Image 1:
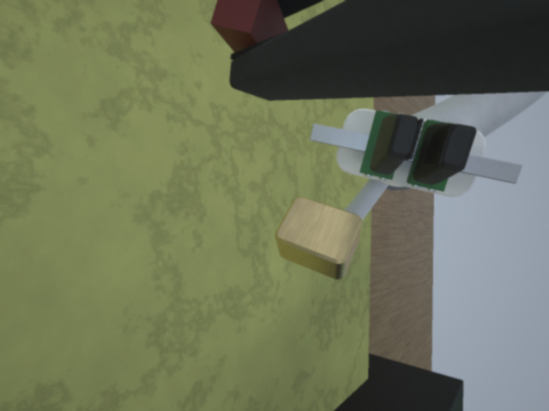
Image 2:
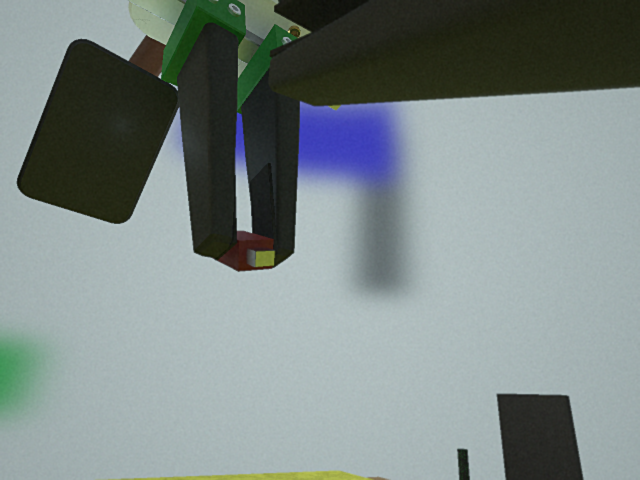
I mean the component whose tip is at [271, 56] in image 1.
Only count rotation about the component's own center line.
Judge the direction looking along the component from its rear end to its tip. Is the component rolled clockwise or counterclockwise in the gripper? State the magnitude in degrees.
Clockwise, 13°

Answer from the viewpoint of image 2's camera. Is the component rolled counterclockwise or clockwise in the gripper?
Counterclockwise

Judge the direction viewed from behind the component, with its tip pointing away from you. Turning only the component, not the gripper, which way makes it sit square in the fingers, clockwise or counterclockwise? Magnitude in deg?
Counterclockwise, 13°

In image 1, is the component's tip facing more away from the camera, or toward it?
Away
